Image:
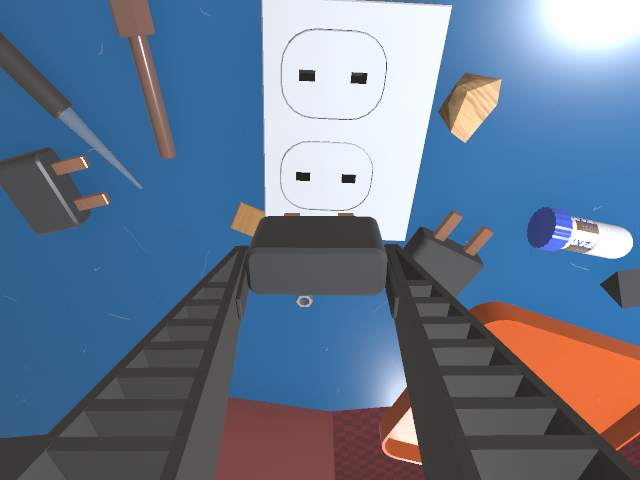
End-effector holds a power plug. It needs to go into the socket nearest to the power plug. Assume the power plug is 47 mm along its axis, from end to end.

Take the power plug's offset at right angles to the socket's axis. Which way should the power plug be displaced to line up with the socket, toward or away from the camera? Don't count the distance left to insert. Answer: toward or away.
toward
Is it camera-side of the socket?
No.
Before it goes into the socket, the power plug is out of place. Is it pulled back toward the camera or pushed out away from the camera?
Pushed out
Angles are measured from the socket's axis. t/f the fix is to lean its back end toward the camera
false
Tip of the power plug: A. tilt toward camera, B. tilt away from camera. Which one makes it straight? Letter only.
A
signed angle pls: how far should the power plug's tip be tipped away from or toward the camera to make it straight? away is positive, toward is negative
-7°
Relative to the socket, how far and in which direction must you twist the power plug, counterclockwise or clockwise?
Twist it 4° clockwise.
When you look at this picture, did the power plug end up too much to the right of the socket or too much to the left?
left
